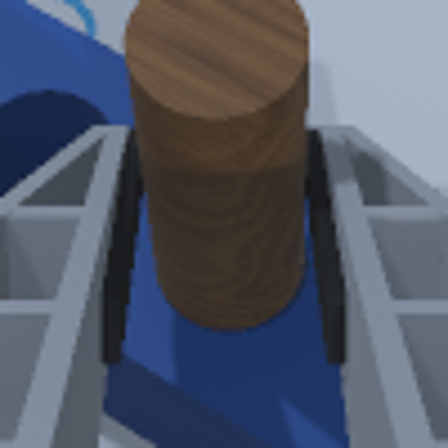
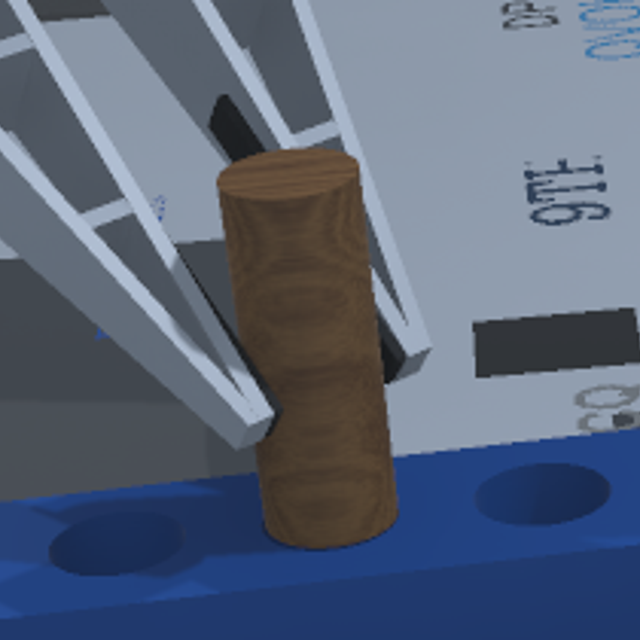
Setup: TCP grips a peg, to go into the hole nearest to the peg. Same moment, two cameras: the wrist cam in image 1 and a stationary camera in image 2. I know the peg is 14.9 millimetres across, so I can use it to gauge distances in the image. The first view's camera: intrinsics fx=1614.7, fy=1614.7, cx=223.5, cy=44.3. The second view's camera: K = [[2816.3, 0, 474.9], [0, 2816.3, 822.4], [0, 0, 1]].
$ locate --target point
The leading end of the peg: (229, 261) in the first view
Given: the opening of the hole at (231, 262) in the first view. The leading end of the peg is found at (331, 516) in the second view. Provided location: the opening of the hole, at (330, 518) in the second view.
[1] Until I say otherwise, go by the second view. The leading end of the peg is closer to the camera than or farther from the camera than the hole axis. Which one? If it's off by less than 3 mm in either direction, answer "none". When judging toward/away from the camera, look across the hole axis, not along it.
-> none
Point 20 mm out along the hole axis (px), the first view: (226, 163)
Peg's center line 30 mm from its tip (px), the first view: (220, 103)
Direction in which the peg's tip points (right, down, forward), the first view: [0.03, 0.56, 0.83]
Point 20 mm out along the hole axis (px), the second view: (308, 352)
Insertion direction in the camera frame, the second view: [0.09, 0.83, 0.55]
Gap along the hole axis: 0 mm
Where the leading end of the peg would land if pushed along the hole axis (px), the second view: (331, 517)
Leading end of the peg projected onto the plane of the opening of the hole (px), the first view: (229, 262)
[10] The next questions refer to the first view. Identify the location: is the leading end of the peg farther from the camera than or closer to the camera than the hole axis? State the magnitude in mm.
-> 0 mm
